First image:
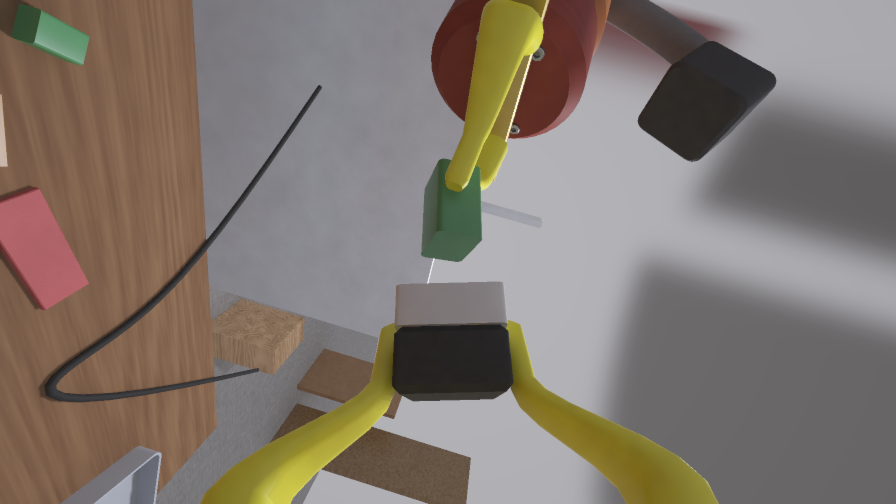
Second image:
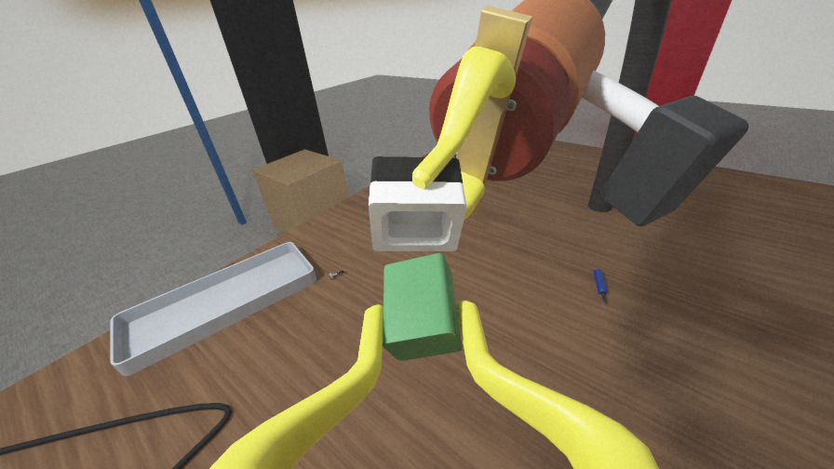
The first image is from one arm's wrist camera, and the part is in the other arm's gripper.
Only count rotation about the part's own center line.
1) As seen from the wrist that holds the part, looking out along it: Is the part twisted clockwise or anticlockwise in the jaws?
anticlockwise

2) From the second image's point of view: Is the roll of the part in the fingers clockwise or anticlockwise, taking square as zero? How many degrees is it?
16° anticlockwise
